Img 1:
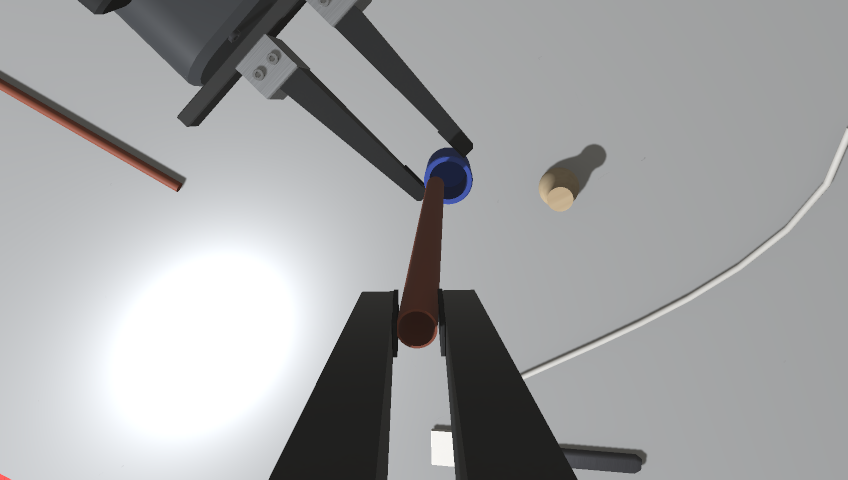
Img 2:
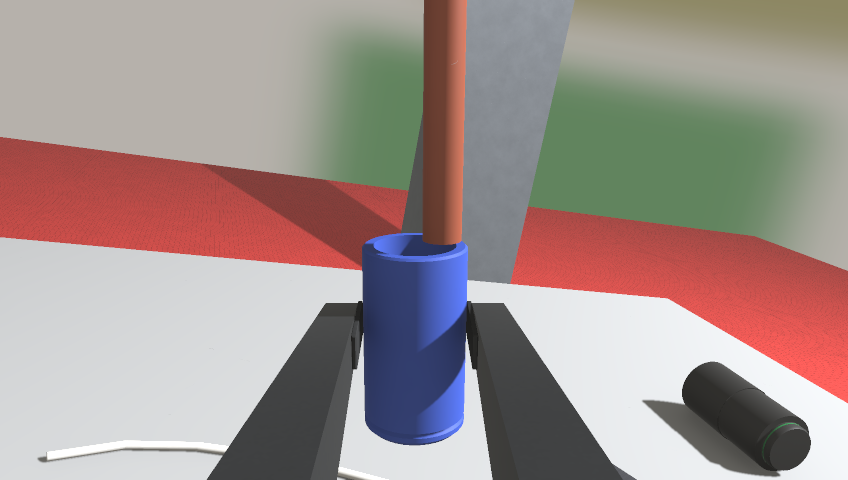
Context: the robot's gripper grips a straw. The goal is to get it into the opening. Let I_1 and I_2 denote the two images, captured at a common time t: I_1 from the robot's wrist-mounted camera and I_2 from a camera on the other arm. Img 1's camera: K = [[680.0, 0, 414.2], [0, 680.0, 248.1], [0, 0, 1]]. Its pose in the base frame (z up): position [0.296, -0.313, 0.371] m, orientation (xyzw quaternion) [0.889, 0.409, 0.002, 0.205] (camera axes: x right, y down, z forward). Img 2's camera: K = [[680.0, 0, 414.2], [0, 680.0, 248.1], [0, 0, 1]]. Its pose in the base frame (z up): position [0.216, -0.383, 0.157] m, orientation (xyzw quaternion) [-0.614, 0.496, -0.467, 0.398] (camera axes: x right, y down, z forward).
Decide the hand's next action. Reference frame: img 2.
Move the straw 4.6 mm left. Then guide it straight in.
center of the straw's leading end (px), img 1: (435, 185)
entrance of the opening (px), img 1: (448, 180)
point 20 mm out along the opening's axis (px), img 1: (448, 188)
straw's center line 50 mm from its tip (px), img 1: (432, 210)
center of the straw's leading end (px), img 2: (441, 239)
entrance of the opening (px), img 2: (414, 244)
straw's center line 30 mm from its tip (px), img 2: (444, 53)
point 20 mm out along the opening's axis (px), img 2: (415, 126)
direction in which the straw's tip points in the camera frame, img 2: [0.00, 0.97, 0.26]
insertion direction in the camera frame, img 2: [0.00, 0.97, 0.26]
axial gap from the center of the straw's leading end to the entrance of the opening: 1.5 mm
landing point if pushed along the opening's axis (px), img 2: (441, 248)
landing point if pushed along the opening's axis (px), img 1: (435, 184)
